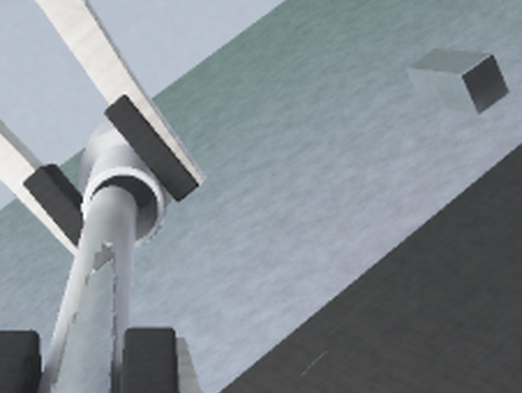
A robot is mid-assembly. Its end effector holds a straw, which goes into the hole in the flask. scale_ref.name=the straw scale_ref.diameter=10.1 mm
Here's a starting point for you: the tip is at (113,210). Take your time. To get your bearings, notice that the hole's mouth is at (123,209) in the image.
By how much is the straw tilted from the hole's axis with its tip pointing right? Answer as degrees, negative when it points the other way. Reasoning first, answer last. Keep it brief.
Tip at (113,210)
50 mm back along its center line: (101,277)
If it were straight, that would be at (101,277)
The difference has a component of 0.0 px right
At about 6.18 px/mm, that's 0.0 / 6.18 = 0.0 mm
Its back end leans asin(0.0 / 50) = 0° that way
Answer: 0
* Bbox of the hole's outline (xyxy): [89, 174, 158, 243]
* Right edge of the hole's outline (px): (158,209)
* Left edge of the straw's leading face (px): (88,210)
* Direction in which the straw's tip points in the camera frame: [-0.01, -0.32, 0.95]
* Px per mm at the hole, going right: 4.8
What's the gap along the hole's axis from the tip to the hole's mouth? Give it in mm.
Can't tell exactly when looking along the axis: probably 0 to 14 mm. A look from the side would help.
